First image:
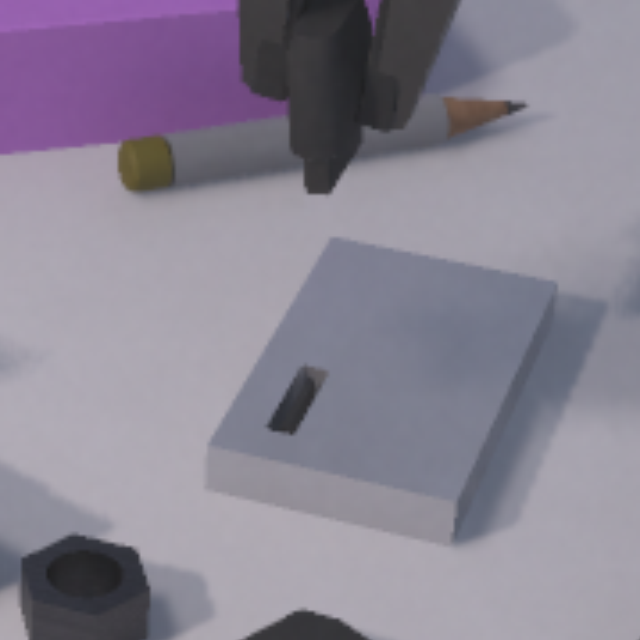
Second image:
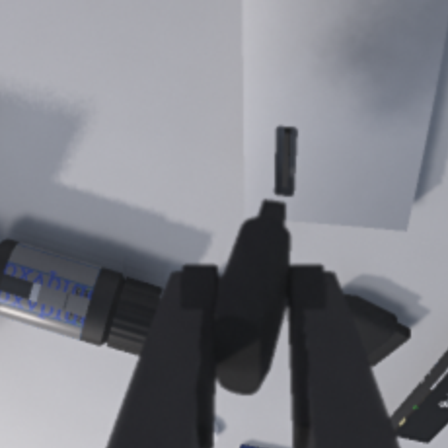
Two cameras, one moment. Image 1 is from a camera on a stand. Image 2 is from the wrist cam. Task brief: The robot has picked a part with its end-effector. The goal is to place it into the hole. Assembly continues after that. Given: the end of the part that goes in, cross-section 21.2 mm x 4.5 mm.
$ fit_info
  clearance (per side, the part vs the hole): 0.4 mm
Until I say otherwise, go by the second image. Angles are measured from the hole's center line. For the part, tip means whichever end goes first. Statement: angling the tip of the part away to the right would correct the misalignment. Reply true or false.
false
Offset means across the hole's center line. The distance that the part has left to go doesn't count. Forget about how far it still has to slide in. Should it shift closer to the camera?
No
